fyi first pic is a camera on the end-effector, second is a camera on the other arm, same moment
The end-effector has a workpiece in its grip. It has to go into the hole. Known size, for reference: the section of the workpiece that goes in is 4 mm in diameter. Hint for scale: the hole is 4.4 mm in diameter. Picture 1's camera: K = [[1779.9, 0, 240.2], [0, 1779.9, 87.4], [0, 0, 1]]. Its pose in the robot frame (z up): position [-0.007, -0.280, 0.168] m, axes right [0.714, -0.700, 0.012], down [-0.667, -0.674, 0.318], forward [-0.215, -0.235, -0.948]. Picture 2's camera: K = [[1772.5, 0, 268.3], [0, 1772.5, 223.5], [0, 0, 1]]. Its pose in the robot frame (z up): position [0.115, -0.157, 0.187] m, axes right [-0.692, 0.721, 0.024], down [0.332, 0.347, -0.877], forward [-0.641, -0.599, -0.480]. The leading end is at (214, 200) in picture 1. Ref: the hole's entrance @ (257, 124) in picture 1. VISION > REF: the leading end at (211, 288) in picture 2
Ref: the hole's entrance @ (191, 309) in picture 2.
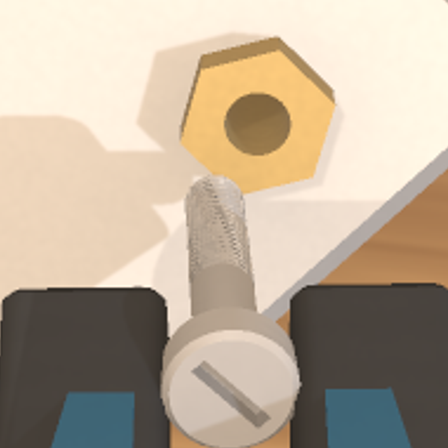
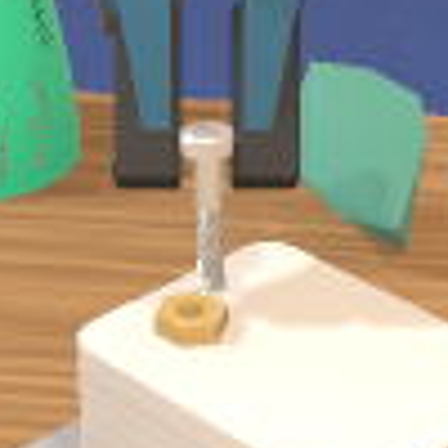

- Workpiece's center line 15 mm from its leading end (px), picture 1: (224, 309)
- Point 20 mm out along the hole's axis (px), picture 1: (265, 245)
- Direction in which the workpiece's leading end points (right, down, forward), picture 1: [-0.05, -0.37, 0.93]
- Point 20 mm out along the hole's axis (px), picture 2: (191, 183)
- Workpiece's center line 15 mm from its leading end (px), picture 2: (208, 193)
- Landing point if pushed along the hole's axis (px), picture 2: (211, 290)
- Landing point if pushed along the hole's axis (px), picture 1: (214, 199)

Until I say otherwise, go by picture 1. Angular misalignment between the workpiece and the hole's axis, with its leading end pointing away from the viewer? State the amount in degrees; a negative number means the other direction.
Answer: -3

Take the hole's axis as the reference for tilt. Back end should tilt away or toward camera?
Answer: toward

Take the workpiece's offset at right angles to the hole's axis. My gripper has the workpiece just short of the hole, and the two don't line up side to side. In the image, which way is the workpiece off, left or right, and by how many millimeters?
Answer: Left, 3.0 mm

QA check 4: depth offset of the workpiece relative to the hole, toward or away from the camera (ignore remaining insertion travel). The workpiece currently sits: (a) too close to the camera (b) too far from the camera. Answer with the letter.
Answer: b

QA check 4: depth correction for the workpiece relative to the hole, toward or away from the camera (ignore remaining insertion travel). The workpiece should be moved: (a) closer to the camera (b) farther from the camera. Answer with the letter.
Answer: a

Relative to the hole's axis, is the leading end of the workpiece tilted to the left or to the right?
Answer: Left
